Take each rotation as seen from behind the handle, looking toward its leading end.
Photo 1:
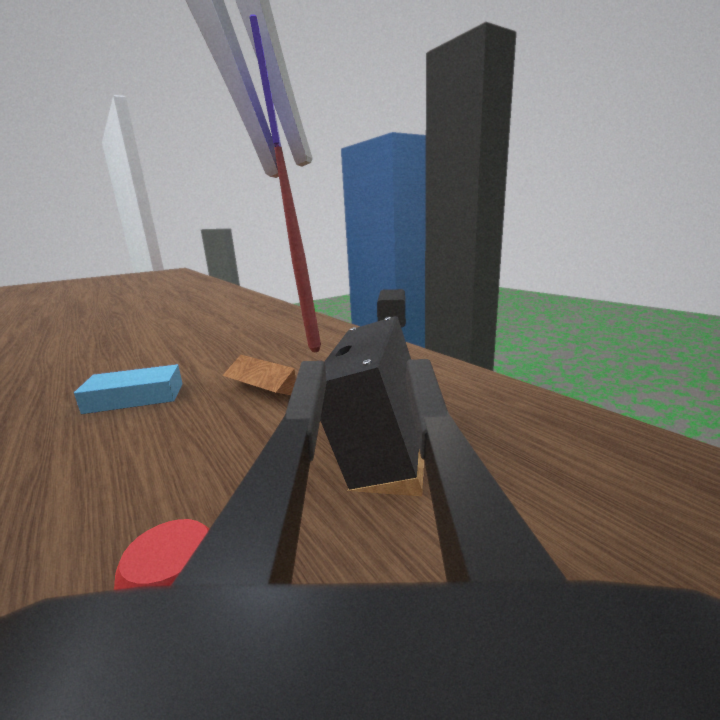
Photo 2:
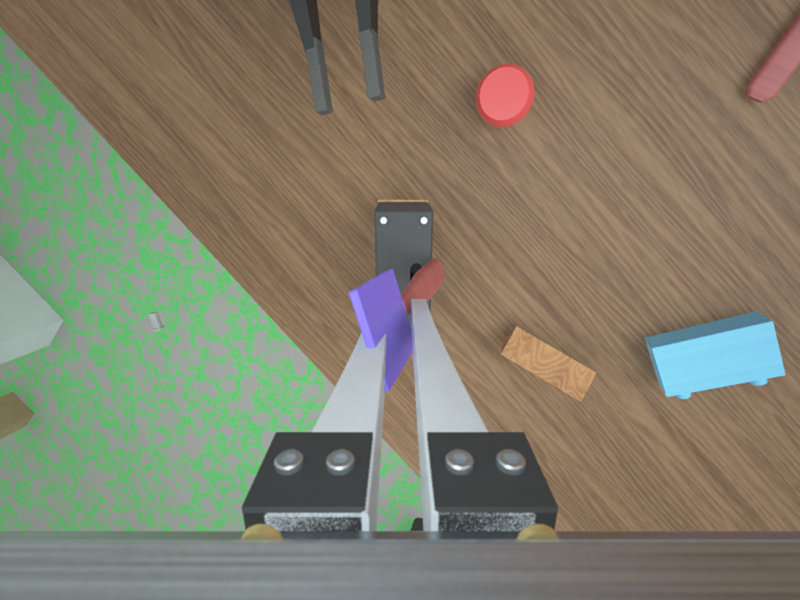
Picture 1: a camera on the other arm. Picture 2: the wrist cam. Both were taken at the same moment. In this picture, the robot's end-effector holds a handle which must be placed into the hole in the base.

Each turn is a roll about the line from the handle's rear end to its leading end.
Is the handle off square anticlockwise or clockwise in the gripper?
anticlockwise
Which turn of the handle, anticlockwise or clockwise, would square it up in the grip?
clockwise
